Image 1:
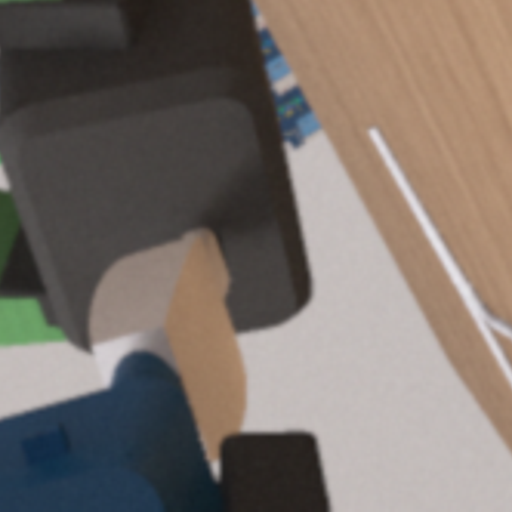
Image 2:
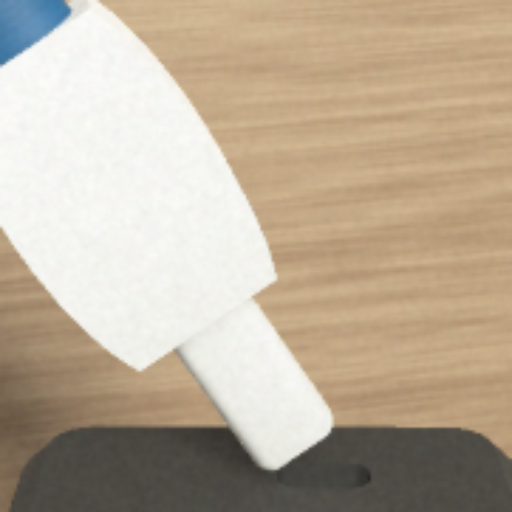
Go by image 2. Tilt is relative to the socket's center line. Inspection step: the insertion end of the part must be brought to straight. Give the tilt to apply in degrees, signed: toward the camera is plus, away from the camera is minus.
9°

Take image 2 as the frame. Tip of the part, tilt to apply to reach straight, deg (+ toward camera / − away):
9°

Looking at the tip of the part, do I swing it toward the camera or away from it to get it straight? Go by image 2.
Toward

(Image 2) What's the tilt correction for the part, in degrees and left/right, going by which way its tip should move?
32° left

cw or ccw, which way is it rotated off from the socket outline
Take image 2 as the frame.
ccw

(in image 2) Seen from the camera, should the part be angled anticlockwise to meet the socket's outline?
No

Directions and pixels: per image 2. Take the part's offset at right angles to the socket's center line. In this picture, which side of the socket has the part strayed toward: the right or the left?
It has strayed toward the left.

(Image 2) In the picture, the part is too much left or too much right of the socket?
Too much left

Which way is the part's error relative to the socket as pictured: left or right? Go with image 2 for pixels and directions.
Left
